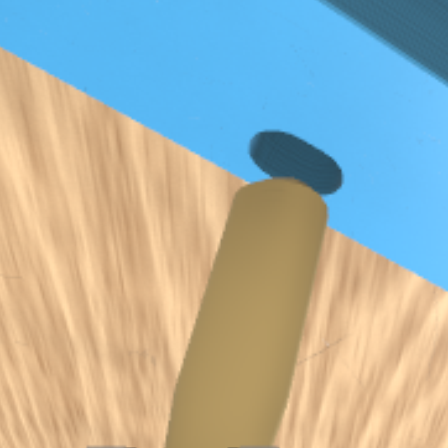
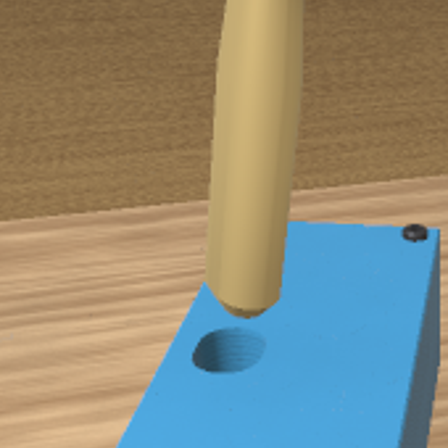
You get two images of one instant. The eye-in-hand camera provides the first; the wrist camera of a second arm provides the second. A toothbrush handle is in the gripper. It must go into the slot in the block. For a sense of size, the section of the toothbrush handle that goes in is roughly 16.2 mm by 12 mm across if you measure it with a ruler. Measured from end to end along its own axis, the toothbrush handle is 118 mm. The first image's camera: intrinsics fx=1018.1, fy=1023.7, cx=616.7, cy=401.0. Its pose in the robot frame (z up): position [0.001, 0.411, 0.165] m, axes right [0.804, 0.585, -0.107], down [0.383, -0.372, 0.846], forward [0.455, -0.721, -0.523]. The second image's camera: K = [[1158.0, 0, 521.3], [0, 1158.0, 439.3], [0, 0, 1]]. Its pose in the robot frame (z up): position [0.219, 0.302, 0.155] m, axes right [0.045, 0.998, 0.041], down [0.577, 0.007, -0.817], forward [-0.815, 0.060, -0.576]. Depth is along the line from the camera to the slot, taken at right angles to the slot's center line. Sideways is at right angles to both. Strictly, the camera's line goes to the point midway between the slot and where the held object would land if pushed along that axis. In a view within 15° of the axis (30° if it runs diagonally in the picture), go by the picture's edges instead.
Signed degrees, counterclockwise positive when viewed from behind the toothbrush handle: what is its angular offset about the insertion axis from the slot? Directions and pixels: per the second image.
+40
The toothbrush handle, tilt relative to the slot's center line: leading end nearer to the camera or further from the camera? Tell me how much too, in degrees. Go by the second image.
Further, 4°
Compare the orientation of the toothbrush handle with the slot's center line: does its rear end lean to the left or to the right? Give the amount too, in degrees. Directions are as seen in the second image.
Right, 9°
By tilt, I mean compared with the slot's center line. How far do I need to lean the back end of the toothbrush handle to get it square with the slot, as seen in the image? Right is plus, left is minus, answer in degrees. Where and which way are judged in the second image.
-9°
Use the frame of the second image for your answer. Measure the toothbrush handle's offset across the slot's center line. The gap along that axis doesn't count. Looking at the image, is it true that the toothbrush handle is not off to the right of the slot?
No
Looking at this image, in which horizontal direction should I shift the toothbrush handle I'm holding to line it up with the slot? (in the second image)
To the left.
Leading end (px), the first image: (285, 194)
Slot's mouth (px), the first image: (296, 164)
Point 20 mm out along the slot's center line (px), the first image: (265, 248)
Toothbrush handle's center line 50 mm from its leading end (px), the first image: (225, 420)
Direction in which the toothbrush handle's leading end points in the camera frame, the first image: [-0.03, -0.78, 0.62]
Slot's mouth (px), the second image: (229, 349)
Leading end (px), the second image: (240, 304)
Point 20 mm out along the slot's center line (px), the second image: (218, 256)
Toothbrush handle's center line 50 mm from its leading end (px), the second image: (261, 48)
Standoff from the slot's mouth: 9.8 mm
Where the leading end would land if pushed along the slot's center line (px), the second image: (245, 348)
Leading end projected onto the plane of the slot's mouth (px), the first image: (300, 154)
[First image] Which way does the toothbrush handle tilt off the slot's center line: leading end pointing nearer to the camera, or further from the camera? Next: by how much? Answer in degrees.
Further, 9°
